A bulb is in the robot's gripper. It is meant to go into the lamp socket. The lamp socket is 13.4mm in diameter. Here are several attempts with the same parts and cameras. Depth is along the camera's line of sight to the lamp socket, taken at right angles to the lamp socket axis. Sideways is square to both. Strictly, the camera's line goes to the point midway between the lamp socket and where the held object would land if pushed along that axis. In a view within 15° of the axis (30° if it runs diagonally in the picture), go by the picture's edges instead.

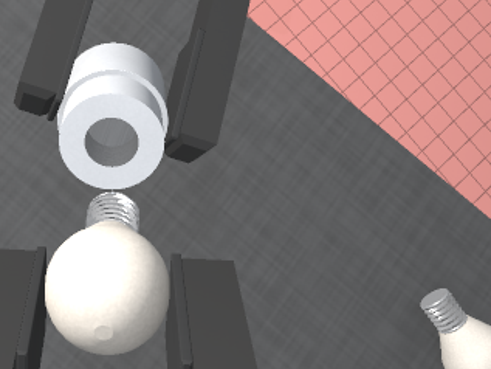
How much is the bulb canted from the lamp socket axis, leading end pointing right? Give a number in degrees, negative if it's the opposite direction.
1
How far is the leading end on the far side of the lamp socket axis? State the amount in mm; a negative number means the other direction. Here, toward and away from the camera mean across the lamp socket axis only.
10
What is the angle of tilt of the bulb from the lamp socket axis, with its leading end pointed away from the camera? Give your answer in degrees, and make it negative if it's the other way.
-4
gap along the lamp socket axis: 17 mm

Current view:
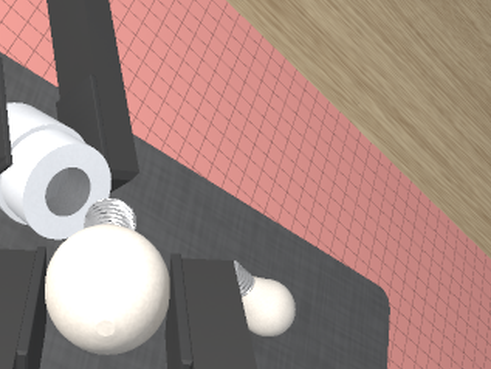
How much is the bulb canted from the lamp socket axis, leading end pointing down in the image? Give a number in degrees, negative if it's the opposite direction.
-25
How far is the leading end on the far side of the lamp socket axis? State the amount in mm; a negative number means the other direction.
-3
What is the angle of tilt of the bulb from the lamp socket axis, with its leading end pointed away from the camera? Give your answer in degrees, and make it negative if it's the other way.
23
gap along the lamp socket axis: 23 mm

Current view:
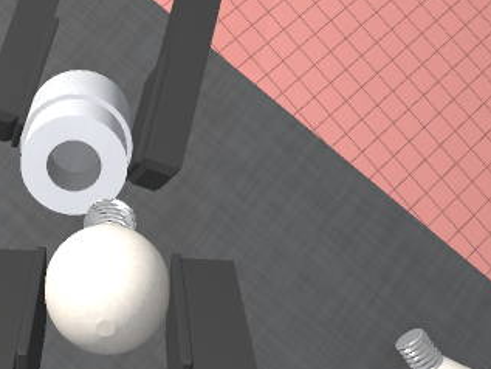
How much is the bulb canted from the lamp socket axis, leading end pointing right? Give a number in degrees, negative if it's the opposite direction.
1
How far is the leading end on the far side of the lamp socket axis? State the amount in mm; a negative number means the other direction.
8
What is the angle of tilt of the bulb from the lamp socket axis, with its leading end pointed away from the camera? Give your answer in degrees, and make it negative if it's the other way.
-4
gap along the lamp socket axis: 12 mm

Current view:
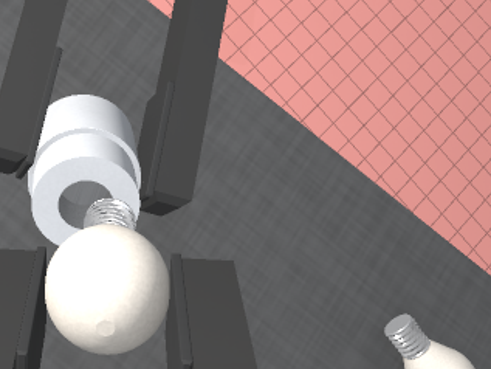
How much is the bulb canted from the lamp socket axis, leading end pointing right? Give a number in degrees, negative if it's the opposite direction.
4
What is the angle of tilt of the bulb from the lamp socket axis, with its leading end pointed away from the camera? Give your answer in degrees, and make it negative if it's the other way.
1
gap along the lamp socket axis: 7 mm

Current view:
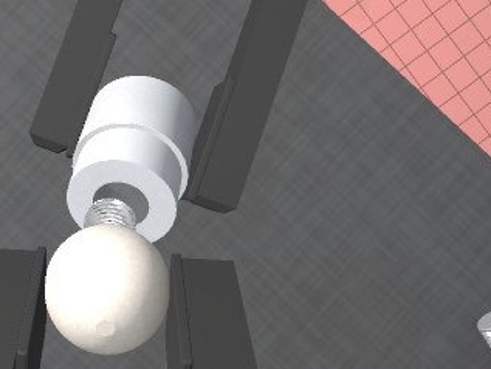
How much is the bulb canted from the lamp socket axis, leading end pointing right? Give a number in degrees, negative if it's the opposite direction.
-6
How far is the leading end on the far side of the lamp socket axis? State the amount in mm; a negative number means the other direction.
2
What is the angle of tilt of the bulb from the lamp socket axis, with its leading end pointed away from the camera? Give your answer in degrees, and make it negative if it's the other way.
12
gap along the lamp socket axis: 4 mm

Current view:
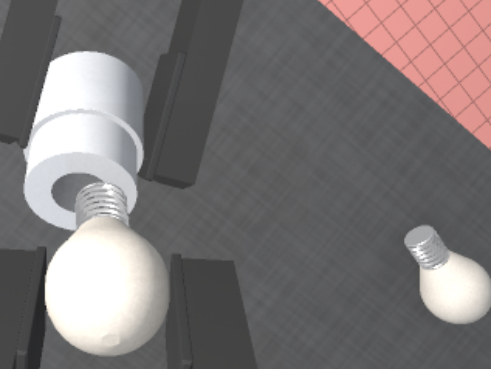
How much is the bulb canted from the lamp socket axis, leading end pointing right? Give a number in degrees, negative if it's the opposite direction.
-5
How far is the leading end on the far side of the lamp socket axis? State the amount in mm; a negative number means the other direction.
0
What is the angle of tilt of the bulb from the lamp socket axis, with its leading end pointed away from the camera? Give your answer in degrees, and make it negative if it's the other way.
6
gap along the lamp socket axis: 2 mm

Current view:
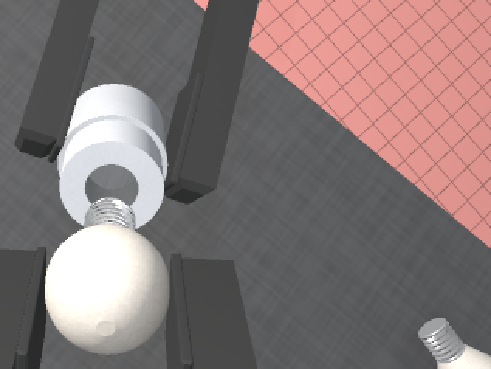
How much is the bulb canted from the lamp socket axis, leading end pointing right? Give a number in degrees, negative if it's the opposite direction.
0
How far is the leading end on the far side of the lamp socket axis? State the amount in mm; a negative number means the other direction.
0
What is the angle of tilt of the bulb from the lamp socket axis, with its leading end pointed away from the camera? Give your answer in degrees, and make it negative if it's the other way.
0
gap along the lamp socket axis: 15 mm

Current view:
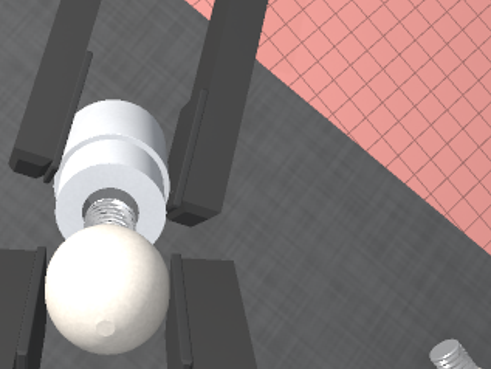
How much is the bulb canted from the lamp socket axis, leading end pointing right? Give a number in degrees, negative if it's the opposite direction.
0
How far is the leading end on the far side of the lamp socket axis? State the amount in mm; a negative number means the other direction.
0
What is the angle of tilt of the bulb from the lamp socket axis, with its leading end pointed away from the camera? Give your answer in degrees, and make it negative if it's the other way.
0
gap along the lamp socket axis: 3 mm
